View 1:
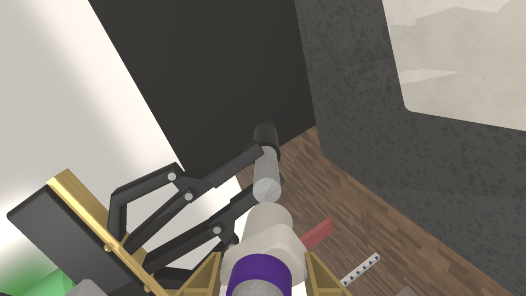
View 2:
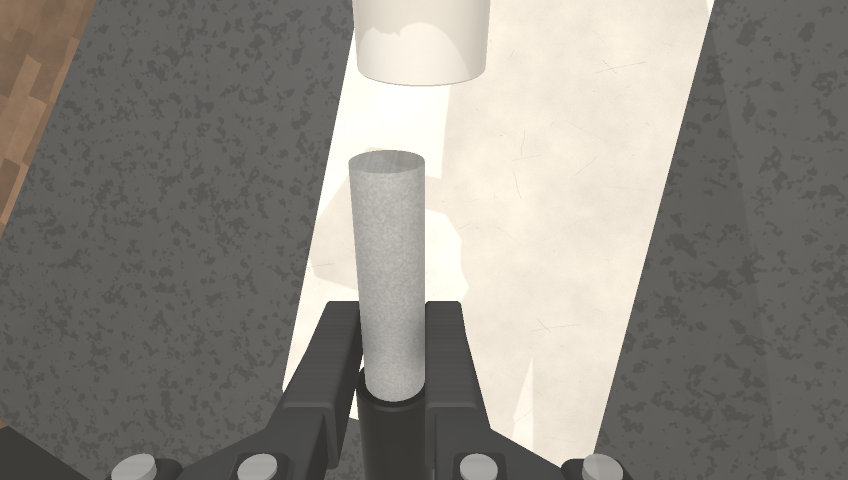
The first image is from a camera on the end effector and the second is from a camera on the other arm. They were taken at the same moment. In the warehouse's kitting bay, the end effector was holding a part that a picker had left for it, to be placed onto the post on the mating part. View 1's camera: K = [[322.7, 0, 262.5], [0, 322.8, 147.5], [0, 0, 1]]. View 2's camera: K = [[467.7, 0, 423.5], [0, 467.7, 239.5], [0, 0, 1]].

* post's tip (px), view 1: (267, 191)
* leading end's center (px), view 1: (269, 221)
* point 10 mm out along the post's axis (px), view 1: (267, 200)
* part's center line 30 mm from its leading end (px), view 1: (262, 270)
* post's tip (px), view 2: (386, 160)
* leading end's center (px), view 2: (421, 68)
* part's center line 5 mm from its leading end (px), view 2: (421, 34)
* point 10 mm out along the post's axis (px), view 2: (384, 104)
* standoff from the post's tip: 16.4 mm
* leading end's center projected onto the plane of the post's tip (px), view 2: (421, 166)
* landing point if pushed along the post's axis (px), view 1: (269, 204)

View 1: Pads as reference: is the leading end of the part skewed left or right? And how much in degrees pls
right, 6°

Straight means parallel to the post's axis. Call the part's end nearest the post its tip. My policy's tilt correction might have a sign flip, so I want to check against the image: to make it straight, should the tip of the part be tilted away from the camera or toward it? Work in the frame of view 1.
The tip should be tilted away from the camera.

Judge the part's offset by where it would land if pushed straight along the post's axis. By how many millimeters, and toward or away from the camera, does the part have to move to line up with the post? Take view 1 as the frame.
7.2 mm toward the camera.

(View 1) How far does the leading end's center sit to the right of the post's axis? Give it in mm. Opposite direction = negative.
0.8

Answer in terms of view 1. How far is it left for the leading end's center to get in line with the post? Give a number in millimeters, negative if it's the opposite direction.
0.8
